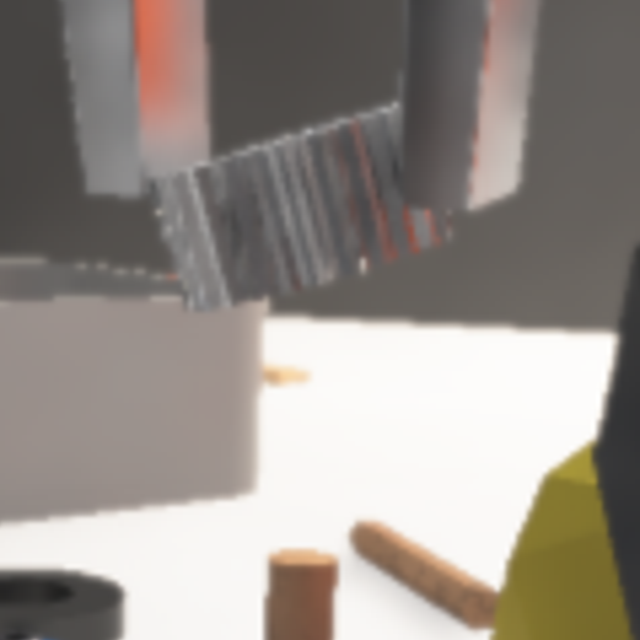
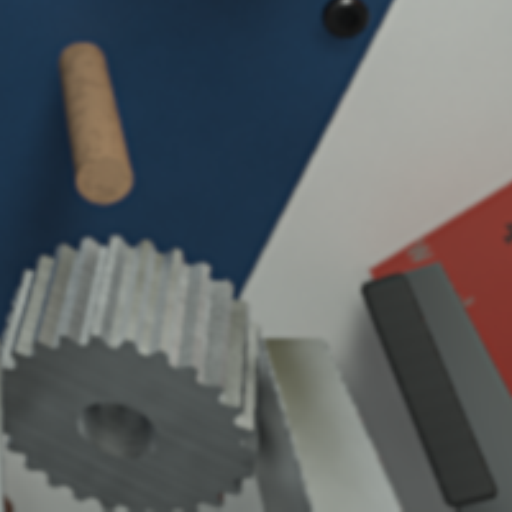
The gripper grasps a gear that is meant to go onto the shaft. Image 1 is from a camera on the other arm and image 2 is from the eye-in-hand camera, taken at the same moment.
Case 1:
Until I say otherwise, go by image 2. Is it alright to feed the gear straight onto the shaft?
Not yet. Tilt the gear's tail end 17° right and 5° to the near side, pivoting on its leading end. Shift the gear 0.6 mm to the far side. Then push it straight on.

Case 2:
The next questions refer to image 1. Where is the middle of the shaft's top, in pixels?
[302, 557]

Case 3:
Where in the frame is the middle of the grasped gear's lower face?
[317, 271]

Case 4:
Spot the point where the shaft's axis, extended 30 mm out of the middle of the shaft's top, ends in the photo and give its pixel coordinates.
[319, 169]

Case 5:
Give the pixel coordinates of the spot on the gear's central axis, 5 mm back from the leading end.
[300, 206]

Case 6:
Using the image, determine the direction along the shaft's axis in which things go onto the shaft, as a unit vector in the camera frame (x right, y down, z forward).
[-0.03, 0.94, 0.33]

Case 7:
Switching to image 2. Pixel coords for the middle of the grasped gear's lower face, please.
[135, 328]

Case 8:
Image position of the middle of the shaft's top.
[104, 180]

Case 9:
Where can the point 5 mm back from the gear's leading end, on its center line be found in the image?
[126, 377]

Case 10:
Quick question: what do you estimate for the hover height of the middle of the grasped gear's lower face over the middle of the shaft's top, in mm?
22.5 mm

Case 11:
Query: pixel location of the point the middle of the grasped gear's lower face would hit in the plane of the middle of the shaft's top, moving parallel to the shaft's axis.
[104, 175]

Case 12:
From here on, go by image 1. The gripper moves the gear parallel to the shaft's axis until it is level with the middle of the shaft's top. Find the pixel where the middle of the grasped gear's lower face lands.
[305, 555]
